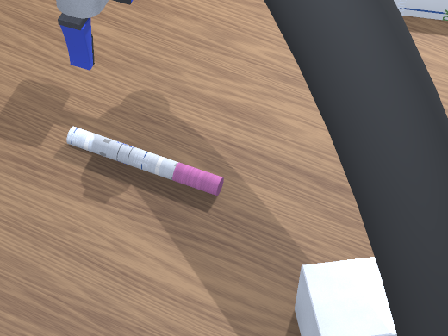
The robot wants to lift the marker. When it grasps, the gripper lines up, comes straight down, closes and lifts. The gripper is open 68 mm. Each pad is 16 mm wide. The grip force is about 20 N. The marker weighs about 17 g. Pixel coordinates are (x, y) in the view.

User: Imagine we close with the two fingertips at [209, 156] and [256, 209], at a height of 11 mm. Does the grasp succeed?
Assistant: No.
